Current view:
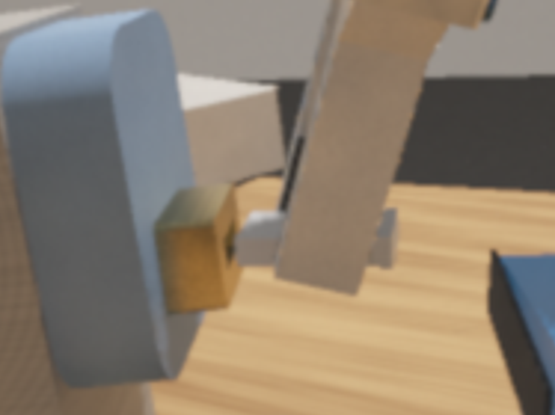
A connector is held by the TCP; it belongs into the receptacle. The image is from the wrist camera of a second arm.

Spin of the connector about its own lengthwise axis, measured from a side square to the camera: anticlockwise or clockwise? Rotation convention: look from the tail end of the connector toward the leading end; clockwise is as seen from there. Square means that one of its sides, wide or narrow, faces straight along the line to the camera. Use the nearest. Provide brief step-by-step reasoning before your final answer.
Across its leading end, its midline runs from [242, 224] to [245, 252]
Square to the camera, that would run from [243, 223] to [243, 253]
So it's rolled about 21° anticlockwise
So: anticlockwise
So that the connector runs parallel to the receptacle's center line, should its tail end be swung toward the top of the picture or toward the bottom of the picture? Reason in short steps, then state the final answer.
Leading end at [243, 238]
20 mm back along its center line: [361, 238]
If it were straight, that would be at [361, 226]
The difference has a component of 11.4 px toward the bottom of the picture
At about 6.01 px/mm, that's 11.4 / 6.01 = 1.9 mm
Its tail end leans asin(1.9 / 20) = 5° that way, so its leading end points toward the top of the picture
So: up
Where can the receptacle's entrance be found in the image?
[231, 242]
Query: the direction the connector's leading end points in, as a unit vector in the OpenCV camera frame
[-0.98, 0.02, 0.17]
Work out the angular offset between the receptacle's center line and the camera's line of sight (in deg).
80°
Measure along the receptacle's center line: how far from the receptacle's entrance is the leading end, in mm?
3.2 mm
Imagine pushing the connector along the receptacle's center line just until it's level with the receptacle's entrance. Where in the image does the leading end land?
[225, 240]
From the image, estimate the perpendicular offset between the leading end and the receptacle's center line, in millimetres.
5.3 mm
